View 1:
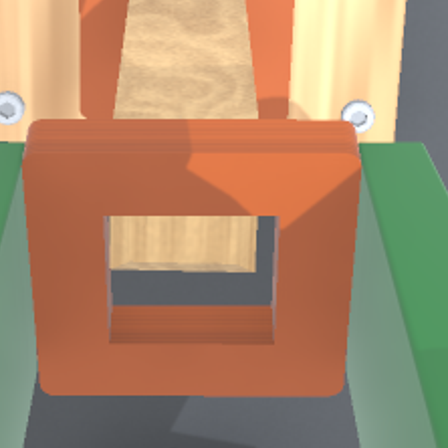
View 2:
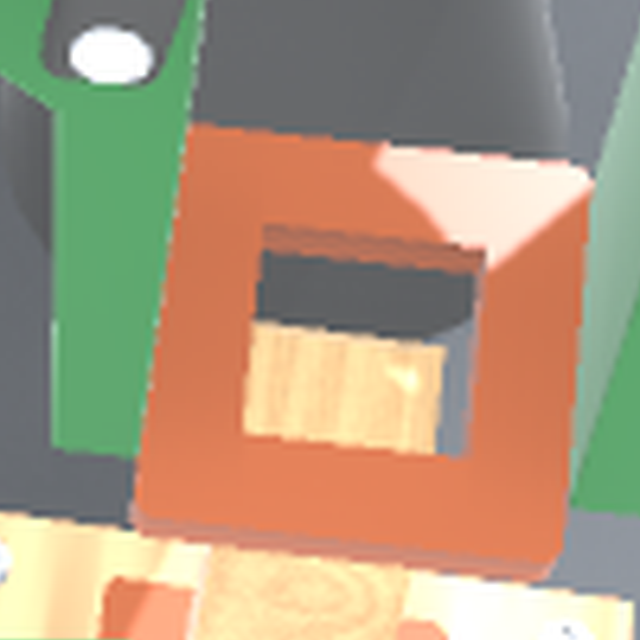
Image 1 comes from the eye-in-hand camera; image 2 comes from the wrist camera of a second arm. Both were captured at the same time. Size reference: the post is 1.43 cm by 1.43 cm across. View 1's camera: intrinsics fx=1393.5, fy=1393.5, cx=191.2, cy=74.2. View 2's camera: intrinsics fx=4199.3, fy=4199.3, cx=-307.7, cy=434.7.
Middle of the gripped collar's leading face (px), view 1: (191, 244)
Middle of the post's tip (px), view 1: (184, 215)
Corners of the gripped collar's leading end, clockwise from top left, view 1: (26, 117), (356, 117), (338, 356), (45, 356)
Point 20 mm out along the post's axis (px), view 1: (182, 326)
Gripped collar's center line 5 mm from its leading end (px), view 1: (191, 280)
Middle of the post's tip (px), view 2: (337, 404)
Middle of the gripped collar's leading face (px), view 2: (357, 364)
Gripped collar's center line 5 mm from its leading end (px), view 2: (364, 340)
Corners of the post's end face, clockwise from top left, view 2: (271, 332), (417, 352), (404, 478), (256, 458)
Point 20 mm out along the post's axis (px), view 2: (372, 251)
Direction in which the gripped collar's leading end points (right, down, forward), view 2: [0.05, 0.31, 0.95]
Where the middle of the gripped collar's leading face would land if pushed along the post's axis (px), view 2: (347, 406)
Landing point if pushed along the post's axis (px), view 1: (191, 215)
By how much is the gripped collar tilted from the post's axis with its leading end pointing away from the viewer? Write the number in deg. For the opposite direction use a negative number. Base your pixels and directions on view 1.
-12
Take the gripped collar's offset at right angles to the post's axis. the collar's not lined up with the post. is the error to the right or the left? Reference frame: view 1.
to the right
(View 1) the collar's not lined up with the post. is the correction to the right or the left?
to the left
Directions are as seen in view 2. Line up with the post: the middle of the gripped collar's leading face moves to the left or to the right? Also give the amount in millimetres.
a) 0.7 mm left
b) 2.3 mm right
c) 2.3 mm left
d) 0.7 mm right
a
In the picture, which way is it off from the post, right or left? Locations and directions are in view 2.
right
